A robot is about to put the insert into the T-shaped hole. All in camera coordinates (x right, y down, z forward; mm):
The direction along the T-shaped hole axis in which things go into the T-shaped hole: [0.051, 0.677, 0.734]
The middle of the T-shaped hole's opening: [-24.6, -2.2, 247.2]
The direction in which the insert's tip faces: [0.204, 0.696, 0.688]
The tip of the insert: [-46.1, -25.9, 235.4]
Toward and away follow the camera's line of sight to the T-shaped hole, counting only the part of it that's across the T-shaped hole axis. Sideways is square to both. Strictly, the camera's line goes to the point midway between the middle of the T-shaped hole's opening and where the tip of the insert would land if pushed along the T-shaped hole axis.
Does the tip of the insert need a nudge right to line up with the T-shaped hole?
Yes

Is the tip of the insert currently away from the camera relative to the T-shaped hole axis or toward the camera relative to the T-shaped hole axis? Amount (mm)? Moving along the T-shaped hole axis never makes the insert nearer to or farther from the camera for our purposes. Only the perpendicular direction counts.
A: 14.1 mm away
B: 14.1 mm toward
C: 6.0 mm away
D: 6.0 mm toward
A

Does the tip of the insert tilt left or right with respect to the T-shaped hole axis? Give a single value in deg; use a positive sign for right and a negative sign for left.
8

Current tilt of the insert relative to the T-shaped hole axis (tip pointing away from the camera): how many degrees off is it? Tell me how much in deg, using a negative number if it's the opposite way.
-5
